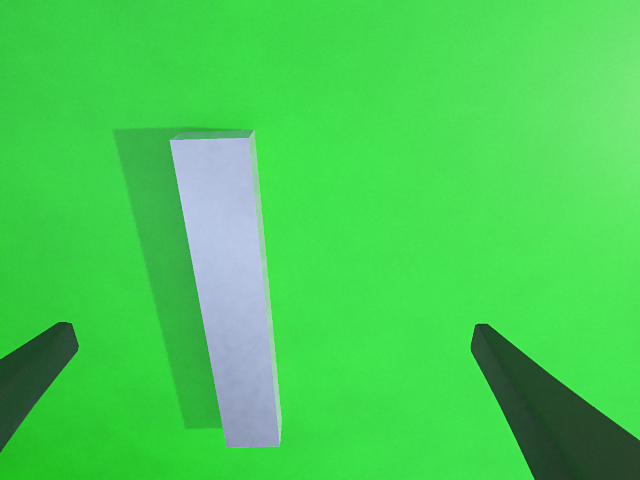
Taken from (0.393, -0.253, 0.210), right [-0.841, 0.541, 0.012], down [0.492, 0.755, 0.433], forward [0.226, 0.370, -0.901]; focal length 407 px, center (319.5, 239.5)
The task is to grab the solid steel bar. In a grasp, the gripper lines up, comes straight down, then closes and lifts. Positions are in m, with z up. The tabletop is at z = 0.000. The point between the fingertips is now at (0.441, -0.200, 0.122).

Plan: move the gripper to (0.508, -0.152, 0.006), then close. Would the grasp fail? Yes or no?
No

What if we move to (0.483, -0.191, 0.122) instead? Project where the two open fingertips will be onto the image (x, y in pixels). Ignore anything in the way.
(0, 417) and (356, 416)

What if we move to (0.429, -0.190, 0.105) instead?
(156, 302) and (502, 303)

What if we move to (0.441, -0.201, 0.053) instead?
(159, 226) and (414, 228)

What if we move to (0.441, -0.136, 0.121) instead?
(225, 462) and (548, 461)
